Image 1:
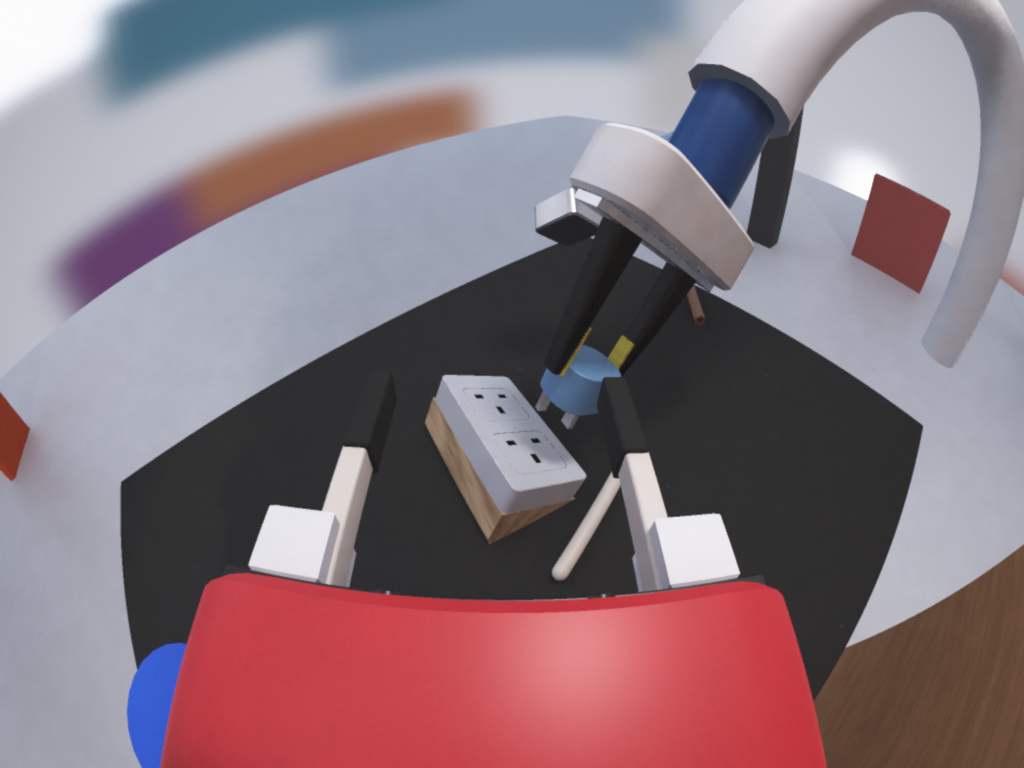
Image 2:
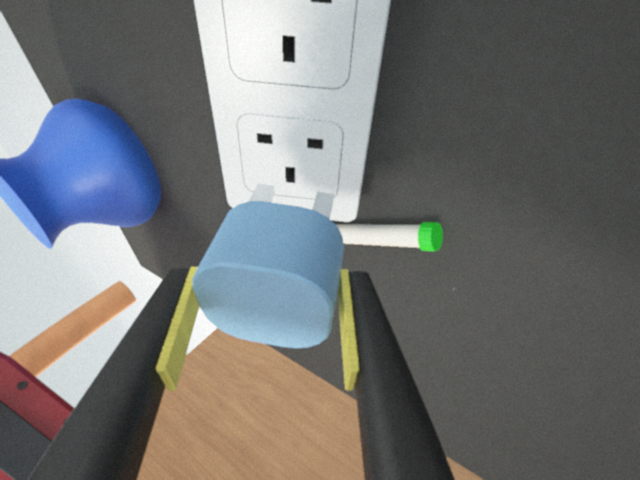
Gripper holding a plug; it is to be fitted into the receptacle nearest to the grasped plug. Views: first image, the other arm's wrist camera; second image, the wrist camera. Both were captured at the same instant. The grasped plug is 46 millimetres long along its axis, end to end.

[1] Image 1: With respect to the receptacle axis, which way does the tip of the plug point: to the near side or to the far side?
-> Far side

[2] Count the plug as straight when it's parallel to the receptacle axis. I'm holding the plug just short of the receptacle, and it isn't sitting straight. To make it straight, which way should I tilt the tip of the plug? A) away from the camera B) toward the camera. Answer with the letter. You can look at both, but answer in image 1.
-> B

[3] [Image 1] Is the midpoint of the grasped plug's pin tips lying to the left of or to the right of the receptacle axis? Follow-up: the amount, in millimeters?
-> 7 mm right

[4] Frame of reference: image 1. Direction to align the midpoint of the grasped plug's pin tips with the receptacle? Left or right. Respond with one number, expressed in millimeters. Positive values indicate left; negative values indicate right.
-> +7

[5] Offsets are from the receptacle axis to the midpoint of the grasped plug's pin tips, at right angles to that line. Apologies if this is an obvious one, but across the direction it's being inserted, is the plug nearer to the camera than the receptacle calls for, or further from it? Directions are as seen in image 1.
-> further

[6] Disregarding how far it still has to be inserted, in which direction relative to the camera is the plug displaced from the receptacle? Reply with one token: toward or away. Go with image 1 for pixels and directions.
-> away
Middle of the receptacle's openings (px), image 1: (530, 450)
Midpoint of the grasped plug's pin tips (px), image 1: (560, 417)
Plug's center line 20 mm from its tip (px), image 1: (572, 394)
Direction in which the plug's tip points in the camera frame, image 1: [-0.33, 0.79, 0.51]
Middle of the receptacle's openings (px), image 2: (290, 160)
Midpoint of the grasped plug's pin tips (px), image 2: (296, 211)
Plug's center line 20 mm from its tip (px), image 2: (283, 248)
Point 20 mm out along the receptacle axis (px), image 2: (281, 185)
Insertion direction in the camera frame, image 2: [0.11, -0.68, 0.73]
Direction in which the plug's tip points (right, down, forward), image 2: [0.16, -0.69, 0.70]
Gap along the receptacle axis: 32 mm
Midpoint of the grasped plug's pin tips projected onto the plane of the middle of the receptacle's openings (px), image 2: (307, 167)
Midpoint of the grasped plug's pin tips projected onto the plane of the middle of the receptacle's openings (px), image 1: (541, 452)

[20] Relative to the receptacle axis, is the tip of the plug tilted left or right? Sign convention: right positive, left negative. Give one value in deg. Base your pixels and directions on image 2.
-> +2
